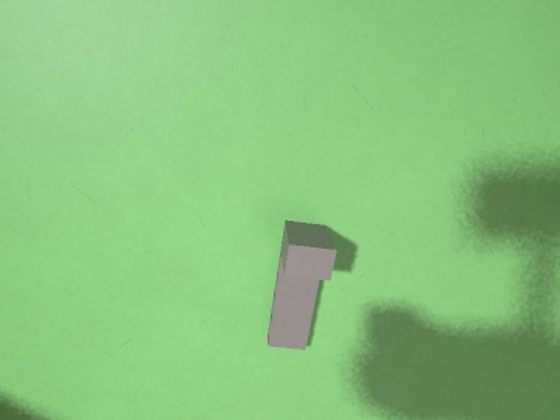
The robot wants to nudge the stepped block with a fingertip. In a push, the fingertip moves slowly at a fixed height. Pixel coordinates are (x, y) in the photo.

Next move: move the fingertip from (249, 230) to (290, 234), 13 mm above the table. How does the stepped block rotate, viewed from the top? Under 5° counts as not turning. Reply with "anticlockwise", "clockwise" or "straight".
clockwise
